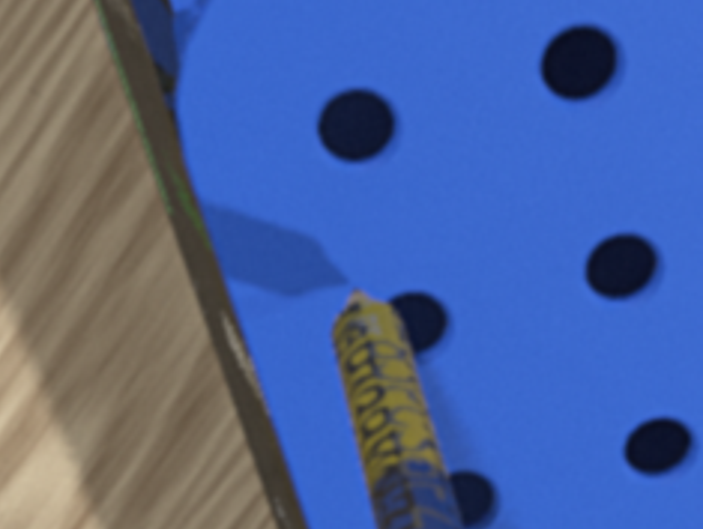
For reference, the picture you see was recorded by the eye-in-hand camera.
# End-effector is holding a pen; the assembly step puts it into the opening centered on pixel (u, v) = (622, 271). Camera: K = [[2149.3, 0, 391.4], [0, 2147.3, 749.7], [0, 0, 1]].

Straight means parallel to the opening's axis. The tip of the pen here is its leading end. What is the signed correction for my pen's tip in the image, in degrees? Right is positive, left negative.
3°

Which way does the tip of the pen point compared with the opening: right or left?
Left

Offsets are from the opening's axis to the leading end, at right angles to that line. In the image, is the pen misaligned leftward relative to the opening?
Yes

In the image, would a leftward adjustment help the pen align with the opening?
No
